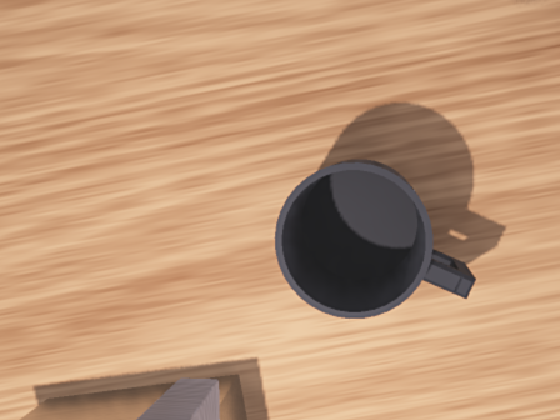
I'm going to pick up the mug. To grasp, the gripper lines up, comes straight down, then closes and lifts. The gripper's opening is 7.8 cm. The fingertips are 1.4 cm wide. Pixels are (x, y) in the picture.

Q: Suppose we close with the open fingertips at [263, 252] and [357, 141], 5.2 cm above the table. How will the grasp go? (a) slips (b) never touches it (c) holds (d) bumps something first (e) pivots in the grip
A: a
